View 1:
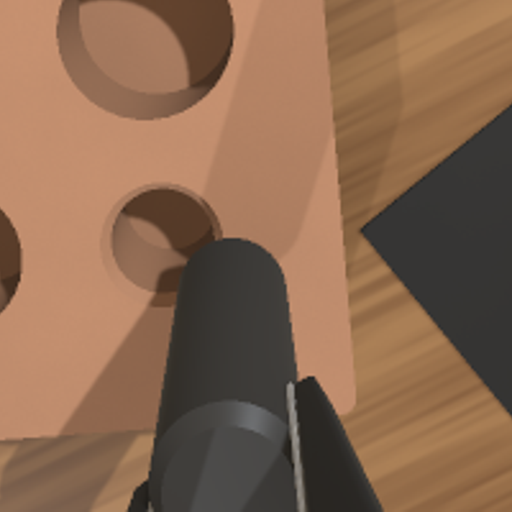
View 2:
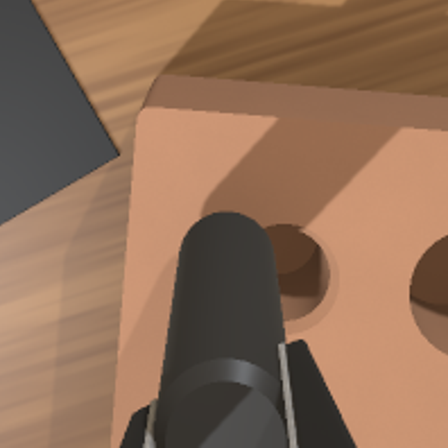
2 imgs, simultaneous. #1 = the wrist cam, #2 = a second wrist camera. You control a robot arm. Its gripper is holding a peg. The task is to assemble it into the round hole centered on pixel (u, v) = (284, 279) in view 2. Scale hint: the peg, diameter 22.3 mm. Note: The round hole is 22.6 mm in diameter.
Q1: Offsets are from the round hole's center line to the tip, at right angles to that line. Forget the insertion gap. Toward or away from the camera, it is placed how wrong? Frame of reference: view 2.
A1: Too much toward the camera

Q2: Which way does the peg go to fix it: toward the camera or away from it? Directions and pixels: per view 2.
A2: Away from the camera, 9.6 mm.

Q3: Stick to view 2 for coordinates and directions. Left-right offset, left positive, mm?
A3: 13.3 mm
